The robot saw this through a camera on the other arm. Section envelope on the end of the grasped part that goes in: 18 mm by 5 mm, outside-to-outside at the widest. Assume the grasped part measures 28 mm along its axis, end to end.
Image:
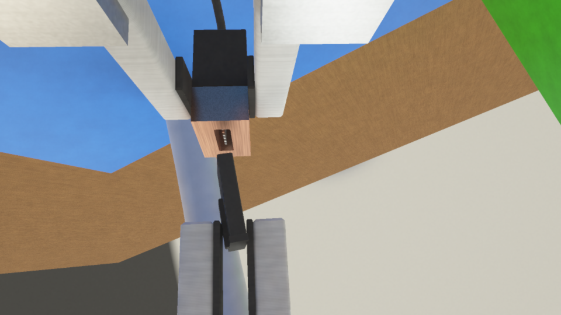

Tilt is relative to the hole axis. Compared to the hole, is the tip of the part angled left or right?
Left.
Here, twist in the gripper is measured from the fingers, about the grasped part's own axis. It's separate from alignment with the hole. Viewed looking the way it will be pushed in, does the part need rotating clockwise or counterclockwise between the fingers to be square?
counterclockwise
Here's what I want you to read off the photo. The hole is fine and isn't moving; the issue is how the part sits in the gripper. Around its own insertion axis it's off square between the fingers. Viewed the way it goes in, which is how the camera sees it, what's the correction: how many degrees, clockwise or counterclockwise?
6 degrees counterclockwise
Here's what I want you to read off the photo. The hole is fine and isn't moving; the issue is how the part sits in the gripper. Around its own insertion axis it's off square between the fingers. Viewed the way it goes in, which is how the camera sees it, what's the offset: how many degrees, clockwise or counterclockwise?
6 degrees clockwise
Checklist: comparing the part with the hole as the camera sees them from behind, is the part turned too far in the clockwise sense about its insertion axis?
Yes
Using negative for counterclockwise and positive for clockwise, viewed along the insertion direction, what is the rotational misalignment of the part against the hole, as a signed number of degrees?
+6°
